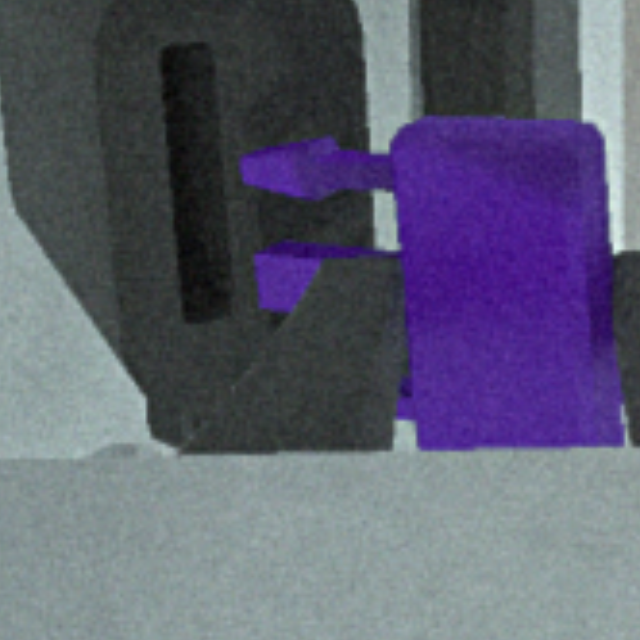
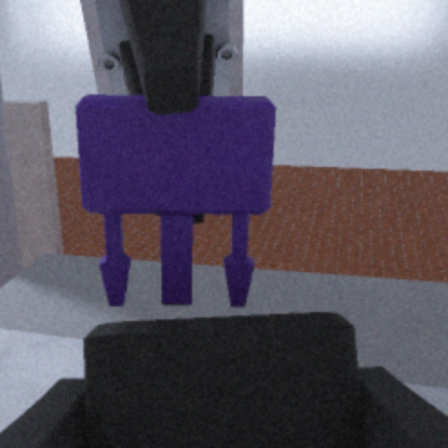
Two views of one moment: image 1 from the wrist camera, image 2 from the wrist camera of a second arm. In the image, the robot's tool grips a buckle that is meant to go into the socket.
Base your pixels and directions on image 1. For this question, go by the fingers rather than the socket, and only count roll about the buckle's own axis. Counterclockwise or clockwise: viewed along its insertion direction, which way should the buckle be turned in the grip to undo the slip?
It should be turned clockwise in the grip.
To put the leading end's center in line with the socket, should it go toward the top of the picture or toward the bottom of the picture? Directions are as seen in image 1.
Up
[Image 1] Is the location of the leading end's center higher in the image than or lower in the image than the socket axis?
Lower
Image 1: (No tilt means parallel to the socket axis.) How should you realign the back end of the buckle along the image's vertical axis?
Tilt it down
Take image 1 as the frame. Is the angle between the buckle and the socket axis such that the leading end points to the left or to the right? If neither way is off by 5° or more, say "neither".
Left
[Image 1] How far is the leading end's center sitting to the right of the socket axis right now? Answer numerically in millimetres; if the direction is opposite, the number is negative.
5.1
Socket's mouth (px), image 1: (197, 185)
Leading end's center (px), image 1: (267, 273)
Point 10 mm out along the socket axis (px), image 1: (230, 211)
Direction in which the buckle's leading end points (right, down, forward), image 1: [-0.87, -0.01, 0.49]
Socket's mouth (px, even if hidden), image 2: (225, 326)
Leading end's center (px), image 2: (177, 301)
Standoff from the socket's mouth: 4.3 mm
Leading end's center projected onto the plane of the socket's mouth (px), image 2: (178, 326)
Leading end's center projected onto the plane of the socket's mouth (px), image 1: (253, 261)
